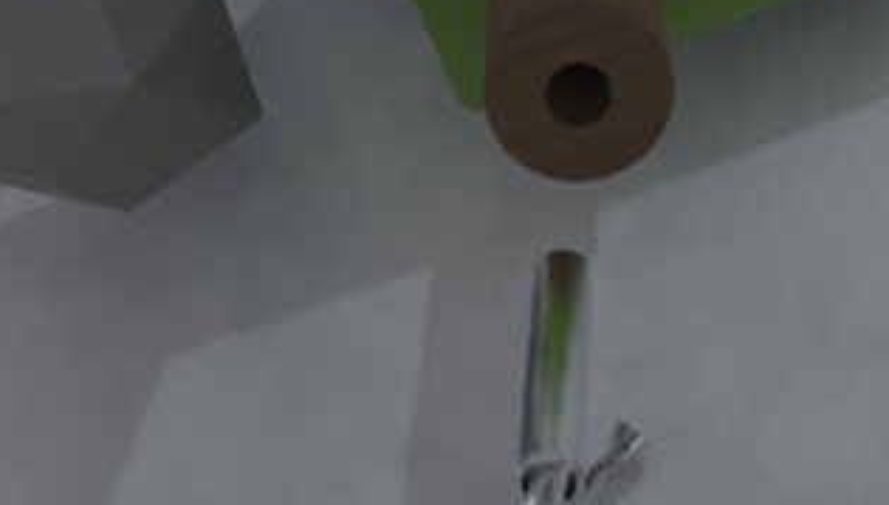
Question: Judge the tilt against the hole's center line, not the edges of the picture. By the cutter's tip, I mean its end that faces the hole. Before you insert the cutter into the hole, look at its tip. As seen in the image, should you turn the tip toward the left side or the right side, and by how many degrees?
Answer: The left side, 3 degrees
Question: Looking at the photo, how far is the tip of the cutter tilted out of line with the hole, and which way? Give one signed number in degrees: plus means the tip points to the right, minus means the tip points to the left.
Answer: 3°
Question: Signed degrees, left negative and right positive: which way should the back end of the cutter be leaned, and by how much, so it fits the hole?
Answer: +3°
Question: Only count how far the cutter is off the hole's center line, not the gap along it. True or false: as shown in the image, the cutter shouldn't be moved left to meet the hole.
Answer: True
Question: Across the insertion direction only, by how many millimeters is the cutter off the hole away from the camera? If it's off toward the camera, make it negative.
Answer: +11.2 mm
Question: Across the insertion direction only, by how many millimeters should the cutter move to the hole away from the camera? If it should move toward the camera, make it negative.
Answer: -11.2 mm
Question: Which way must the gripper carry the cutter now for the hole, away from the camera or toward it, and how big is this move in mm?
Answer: Toward the camera, 11.2 mm.
